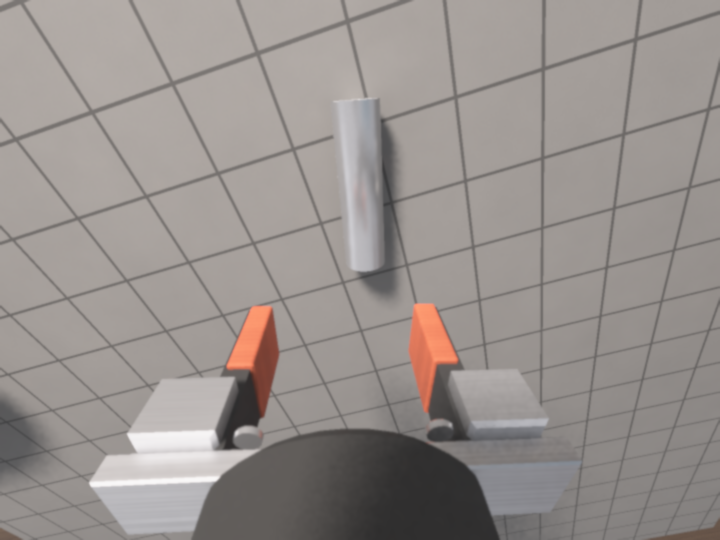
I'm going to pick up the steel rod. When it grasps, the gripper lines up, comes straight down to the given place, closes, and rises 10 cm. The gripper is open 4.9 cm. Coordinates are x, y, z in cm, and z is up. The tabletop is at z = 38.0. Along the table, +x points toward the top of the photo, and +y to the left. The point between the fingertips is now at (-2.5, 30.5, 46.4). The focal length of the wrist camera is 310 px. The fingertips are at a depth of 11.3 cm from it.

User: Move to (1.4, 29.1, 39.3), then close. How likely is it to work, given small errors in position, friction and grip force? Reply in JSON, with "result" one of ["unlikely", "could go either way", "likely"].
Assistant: {"result": "likely"}

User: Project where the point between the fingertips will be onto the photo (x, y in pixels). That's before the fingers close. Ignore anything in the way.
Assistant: (370, 176)

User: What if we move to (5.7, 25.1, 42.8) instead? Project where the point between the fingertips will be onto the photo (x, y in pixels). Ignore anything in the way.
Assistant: (496, 73)

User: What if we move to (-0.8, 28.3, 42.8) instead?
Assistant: (393, 246)
